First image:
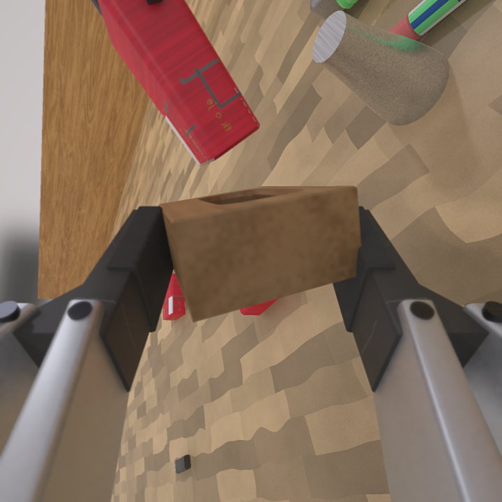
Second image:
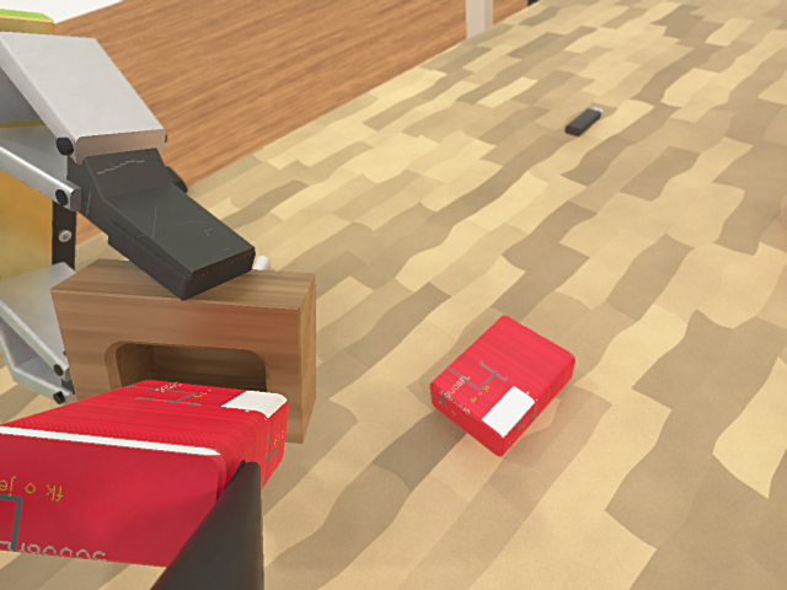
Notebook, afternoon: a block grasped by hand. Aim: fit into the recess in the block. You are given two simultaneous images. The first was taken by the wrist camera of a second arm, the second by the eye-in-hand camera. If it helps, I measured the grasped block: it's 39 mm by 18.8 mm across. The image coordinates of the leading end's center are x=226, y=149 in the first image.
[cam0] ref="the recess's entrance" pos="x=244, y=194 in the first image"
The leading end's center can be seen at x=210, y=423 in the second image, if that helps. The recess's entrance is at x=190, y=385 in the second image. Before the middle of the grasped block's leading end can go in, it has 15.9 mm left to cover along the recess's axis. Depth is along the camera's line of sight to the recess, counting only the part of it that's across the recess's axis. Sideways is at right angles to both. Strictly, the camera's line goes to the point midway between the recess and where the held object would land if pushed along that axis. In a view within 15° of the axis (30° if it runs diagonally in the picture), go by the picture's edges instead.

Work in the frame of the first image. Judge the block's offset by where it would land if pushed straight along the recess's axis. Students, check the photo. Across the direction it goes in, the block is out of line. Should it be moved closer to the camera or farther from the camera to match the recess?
Closer
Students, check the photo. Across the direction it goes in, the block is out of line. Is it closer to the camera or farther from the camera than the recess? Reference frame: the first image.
Farther
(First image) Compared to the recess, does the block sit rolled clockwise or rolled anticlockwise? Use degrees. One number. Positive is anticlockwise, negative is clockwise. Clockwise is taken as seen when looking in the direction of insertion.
-2
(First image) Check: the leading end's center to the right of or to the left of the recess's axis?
left
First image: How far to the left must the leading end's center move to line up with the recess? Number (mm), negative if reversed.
-3.6
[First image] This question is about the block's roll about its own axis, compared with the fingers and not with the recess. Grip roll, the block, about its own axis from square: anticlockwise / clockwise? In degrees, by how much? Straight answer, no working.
clockwise, 7°
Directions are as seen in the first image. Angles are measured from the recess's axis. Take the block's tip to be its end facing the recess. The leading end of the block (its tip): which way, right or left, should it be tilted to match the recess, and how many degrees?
Left, 25°
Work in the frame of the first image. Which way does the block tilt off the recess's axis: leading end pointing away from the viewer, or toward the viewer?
away
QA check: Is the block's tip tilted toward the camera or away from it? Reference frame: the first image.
The tip is tilted 7° away from the camera.
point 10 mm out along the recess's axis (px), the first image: x=239, y=164
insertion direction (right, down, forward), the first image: [0.15, 0.96, 0.25]
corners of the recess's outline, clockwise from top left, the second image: x=108, y=345, x=262, y=356, x=266, y=421, x=122, y=411
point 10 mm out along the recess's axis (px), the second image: x=174, y=406
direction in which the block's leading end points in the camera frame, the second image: [-0.01, 0.02, 1.00]
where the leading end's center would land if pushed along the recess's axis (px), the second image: x=231, y=386
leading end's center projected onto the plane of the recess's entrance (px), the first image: x=233, y=194
